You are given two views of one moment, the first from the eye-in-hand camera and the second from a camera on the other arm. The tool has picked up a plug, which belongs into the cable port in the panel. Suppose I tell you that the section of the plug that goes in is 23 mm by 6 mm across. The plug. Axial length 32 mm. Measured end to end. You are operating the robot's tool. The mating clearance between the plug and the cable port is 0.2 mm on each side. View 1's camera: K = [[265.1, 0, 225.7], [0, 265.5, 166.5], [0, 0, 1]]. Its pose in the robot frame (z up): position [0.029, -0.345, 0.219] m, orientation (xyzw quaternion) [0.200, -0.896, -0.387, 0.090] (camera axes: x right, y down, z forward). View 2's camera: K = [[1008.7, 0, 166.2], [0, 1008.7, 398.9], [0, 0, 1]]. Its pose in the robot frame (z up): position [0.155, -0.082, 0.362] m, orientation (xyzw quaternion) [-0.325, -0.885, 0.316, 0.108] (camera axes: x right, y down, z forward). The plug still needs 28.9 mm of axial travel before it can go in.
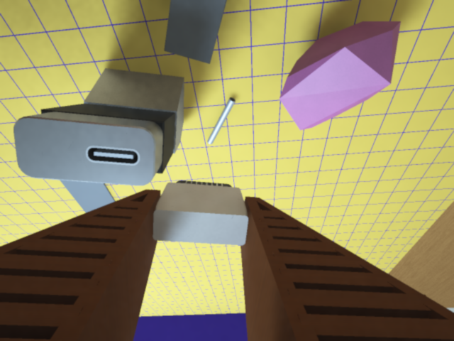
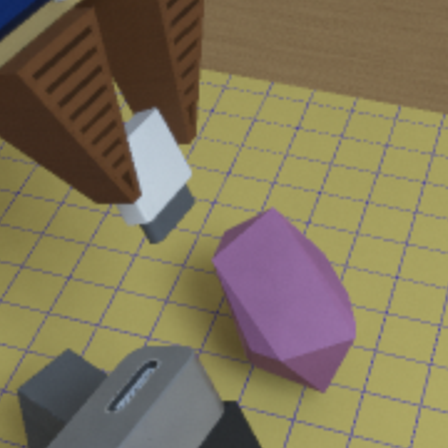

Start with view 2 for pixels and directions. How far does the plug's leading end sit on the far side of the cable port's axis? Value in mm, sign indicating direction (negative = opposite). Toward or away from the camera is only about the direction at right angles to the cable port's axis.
26.6
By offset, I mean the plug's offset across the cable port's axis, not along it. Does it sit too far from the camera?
Yes.
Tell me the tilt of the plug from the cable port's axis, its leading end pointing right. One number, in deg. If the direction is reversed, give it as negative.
1.7
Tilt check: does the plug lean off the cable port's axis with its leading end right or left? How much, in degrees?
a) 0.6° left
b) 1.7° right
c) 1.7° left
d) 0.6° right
b
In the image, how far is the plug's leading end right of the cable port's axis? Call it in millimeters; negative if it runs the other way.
35.4
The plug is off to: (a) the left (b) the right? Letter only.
b
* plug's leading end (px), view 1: [203, 189]
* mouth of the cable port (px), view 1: [113, 155]
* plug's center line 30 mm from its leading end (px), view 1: [200, 224]
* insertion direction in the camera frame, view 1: [-0.07, -0.29, 0.96]
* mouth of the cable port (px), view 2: [133, 385]
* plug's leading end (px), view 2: [173, 222]
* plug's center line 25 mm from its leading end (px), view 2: [134, 153]
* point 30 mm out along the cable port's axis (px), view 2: [85, 307]
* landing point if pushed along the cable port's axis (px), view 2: [212, 296]
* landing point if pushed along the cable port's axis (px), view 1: [204, 167]
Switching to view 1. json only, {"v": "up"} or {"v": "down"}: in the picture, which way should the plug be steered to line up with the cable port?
{"v": "up"}
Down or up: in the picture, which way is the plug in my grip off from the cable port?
down
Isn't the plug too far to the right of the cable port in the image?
Yes
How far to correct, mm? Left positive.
43.8 mm
